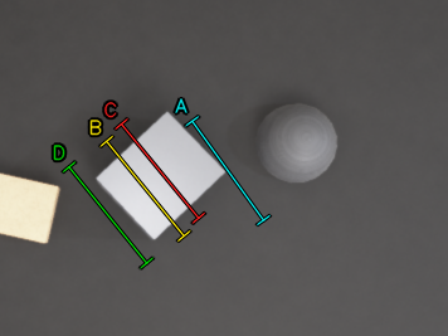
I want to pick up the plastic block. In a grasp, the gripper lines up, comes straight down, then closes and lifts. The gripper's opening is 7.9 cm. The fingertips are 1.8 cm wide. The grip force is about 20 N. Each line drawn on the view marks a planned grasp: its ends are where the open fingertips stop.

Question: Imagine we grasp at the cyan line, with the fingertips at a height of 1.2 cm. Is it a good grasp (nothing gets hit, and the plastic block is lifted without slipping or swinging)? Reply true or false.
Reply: false
